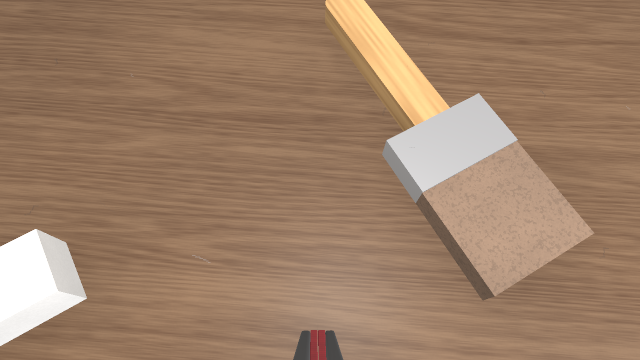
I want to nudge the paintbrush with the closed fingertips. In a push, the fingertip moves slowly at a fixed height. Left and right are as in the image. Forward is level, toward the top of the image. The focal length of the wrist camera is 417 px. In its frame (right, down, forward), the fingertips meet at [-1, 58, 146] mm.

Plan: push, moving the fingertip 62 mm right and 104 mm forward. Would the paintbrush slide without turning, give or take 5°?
Yes.
